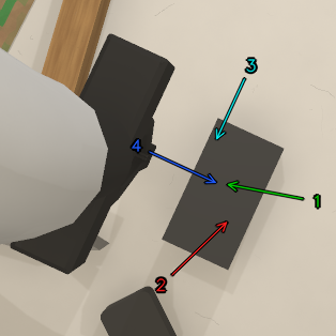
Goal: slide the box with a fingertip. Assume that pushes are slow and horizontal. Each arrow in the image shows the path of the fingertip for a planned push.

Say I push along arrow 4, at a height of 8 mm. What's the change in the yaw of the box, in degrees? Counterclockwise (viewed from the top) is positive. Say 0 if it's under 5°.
0
